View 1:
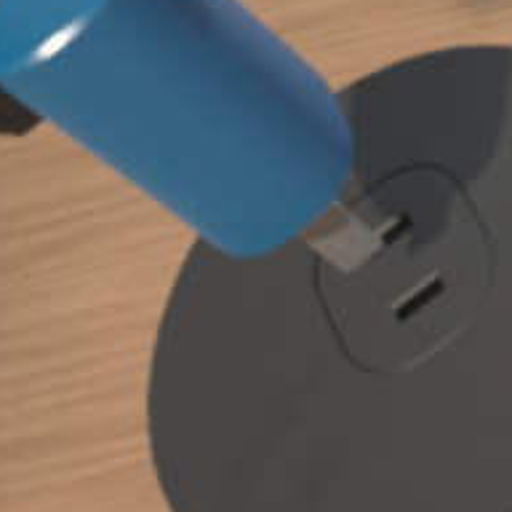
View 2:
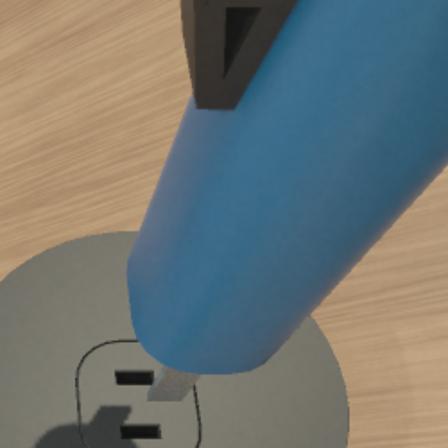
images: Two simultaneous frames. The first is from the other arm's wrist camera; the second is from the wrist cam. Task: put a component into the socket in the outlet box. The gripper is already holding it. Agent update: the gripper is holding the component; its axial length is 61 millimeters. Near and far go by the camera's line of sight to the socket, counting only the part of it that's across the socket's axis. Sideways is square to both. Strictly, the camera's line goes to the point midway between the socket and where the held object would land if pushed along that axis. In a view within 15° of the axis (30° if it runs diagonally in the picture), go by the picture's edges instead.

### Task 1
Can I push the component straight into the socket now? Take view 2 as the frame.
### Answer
Yes. It's lined up and straight, so guide it straight in.
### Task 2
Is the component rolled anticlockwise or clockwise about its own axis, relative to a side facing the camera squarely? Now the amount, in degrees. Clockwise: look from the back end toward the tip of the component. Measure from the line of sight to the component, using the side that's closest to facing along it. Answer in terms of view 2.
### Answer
anticlockwise, 32.4 deg
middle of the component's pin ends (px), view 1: (350, 225)
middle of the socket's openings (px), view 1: (401, 266)
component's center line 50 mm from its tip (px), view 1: (97, 19)
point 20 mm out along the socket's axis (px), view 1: (314, 196)
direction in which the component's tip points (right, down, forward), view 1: [0.41, 0.41, 0.81]
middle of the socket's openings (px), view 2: (137, 403)
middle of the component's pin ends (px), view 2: (159, 368)
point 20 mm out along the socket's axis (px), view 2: (176, 340)
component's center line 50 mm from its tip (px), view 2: (359, 40)
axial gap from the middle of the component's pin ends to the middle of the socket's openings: 12 mm
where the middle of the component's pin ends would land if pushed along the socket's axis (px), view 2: (137, 403)
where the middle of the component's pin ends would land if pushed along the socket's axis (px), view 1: (401, 266)
